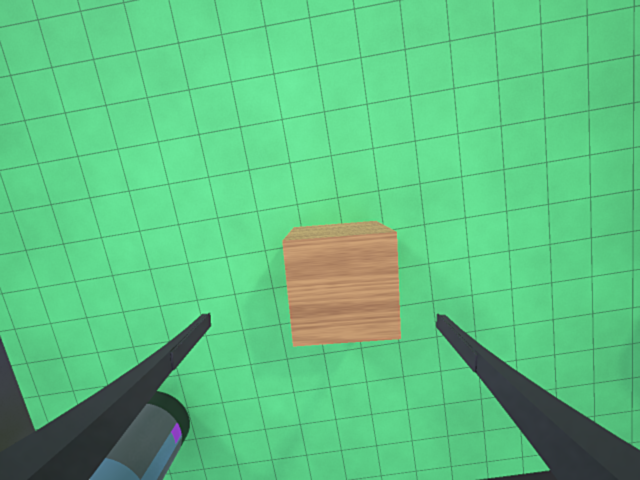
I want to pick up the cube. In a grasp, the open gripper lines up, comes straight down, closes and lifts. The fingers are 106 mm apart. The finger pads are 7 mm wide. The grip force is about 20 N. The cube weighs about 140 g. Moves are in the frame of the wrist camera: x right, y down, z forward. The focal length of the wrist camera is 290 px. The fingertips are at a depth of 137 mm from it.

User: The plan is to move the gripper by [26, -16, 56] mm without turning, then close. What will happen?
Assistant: It's held firmly, and lifts cleanly.
